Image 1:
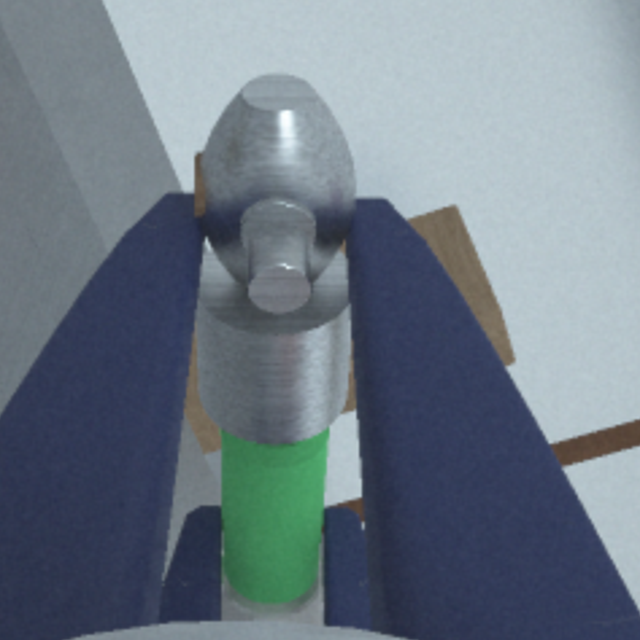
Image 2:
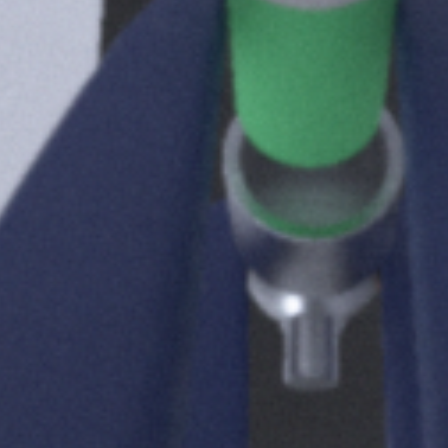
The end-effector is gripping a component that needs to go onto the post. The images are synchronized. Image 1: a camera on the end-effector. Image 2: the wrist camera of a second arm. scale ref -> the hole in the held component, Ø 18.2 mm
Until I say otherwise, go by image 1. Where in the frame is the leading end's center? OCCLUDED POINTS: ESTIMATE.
[273, 388]
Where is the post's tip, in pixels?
[275, 416]
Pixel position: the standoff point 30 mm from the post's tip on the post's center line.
[280, 268]
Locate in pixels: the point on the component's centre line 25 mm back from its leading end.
[275, 258]
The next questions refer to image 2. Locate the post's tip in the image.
[309, 106]
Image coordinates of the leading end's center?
[313, 155]
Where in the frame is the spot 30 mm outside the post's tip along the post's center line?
[308, 202]
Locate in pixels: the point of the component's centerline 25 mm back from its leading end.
[313, 229]
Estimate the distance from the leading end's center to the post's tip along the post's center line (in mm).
8.8 mm
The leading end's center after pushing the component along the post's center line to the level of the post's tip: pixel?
[314, 125]
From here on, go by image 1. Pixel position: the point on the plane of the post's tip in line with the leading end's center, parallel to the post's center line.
[271, 428]
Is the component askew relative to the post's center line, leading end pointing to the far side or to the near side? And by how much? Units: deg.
0 degrees
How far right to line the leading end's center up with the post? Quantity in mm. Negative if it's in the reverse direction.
+0.5
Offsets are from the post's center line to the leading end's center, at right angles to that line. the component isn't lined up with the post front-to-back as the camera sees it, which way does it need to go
back, away from the camera
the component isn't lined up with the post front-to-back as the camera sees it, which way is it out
forward, toward the camera
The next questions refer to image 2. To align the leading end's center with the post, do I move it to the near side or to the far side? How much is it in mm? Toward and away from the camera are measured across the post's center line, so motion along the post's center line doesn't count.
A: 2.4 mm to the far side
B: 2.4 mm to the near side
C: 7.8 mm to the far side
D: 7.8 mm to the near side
A
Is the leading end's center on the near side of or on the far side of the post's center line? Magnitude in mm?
near side, 2.4 mm
